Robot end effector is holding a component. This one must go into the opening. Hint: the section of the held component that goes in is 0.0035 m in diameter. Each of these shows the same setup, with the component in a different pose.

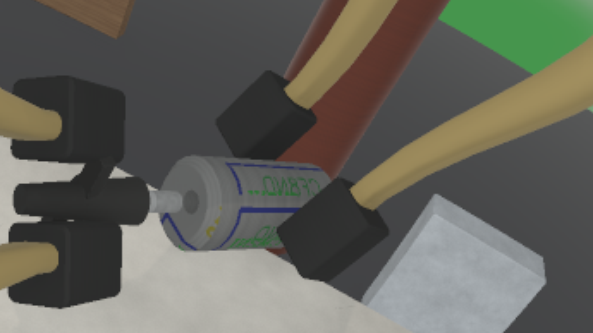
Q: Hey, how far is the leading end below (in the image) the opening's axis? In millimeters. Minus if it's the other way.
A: 0.0

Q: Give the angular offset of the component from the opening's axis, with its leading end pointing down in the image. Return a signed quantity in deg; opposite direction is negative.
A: 0

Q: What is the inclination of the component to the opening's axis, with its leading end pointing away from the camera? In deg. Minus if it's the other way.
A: 0

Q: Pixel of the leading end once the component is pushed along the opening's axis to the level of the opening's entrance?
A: (191,202)

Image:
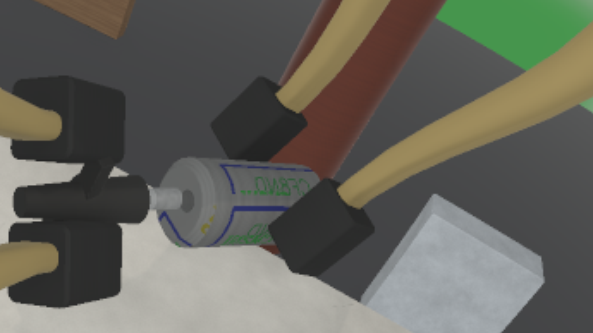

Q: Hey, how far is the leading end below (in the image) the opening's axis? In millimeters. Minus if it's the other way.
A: -0.4

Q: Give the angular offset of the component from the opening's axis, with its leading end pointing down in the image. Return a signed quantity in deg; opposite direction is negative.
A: -2

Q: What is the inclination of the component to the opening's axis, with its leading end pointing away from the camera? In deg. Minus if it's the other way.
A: 0

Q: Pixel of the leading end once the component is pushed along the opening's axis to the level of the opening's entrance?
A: (210,199)

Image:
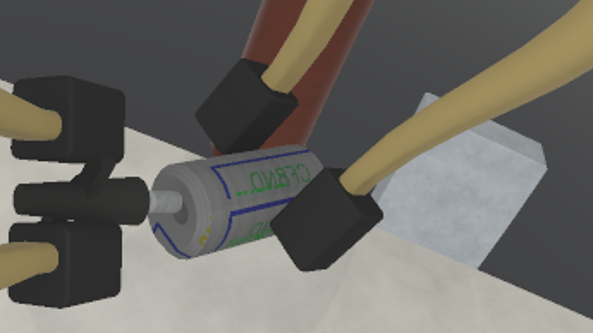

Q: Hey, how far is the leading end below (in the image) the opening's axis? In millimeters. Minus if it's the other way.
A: -1.8

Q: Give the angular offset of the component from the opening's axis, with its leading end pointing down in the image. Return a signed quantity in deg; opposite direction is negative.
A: 10

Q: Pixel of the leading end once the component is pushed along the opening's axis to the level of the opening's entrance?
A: (178,201)

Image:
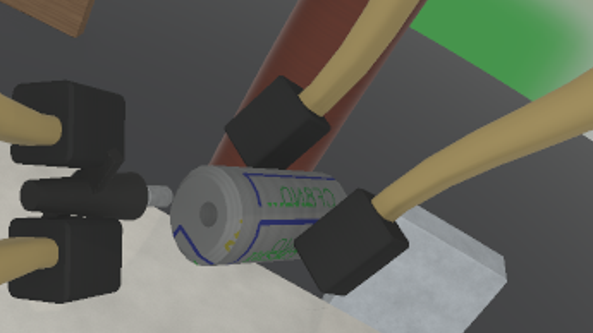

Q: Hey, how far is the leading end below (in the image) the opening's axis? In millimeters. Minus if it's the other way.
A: -2.8

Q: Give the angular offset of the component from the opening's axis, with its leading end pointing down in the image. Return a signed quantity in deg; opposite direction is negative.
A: -1

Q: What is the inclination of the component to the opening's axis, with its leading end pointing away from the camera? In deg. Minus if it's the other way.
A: 7

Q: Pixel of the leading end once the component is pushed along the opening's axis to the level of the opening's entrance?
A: (170,196)

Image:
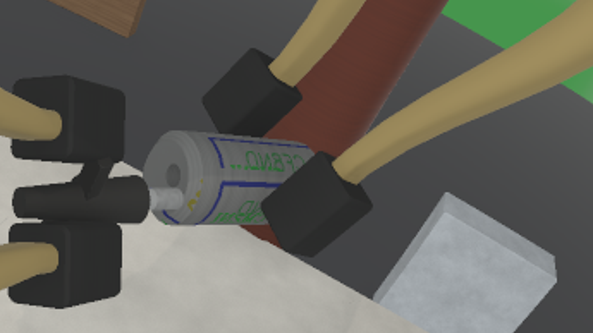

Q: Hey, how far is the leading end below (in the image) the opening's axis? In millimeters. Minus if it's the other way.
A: 3.7

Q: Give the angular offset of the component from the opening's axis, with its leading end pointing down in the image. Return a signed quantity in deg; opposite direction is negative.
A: -2

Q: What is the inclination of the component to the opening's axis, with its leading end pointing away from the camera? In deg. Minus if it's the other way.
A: 0

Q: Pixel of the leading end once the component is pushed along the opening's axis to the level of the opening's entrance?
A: (184,198)

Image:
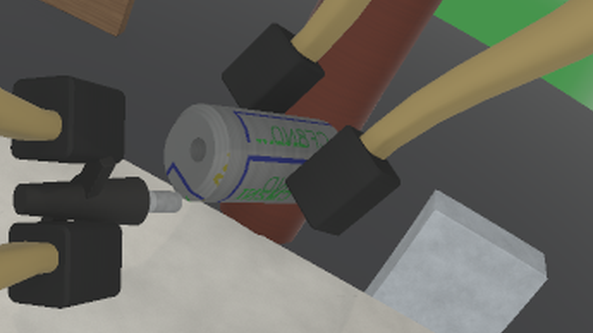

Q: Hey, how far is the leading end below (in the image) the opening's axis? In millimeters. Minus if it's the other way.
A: 8.5

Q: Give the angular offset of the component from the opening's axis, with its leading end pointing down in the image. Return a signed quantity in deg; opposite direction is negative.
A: 0

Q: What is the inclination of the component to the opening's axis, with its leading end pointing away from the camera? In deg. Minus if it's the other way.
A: 0

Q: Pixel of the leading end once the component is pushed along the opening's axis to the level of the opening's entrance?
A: (185,202)

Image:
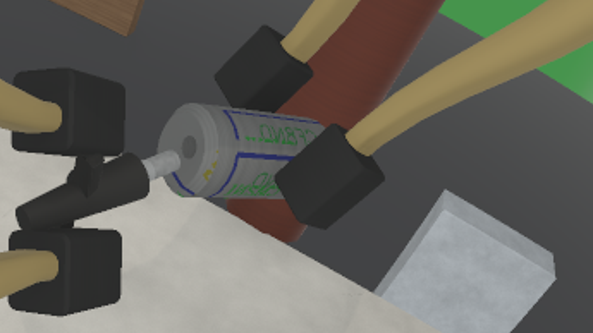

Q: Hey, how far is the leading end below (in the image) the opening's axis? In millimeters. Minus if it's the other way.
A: 2.2

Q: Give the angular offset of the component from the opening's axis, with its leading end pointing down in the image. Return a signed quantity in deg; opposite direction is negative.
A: -20

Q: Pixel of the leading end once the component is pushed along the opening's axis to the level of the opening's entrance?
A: (198,161)

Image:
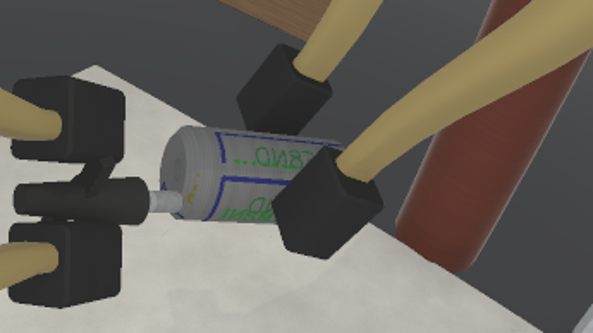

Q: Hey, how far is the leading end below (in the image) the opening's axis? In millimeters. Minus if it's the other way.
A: 5.3

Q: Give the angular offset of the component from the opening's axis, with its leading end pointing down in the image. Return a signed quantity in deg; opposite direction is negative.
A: -1

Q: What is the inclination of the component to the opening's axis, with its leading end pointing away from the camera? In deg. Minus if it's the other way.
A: 19

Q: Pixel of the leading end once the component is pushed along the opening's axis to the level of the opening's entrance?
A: (183,202)
